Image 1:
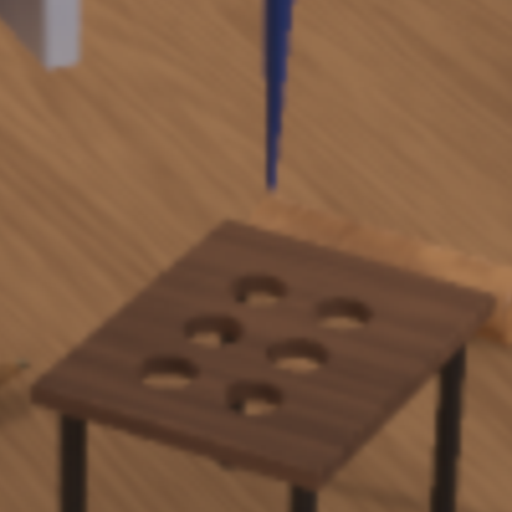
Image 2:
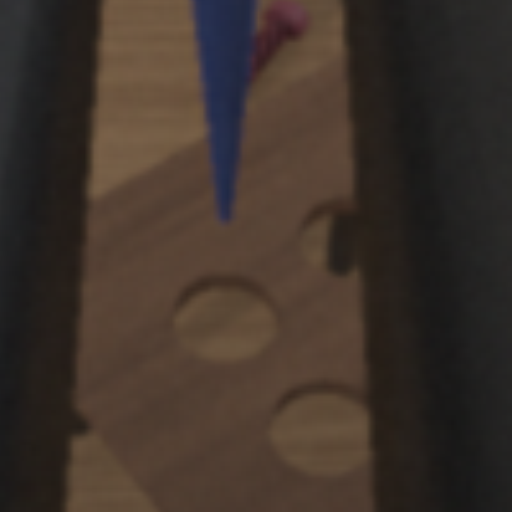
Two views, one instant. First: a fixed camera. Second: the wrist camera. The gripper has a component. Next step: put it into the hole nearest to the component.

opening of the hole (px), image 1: (258, 289)
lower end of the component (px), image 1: (271, 189)
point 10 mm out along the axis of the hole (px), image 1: (260, 242)
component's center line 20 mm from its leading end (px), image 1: (274, 91)
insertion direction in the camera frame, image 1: [-0.06, 0.88, 0.48]
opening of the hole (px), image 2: (225, 316)
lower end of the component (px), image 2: (225, 218)
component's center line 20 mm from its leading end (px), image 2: (225, 114)
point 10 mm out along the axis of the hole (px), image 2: (225, 278)
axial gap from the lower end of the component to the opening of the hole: 20.5 mm
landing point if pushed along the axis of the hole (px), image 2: (224, 302)
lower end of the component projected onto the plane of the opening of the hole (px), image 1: (267, 287)
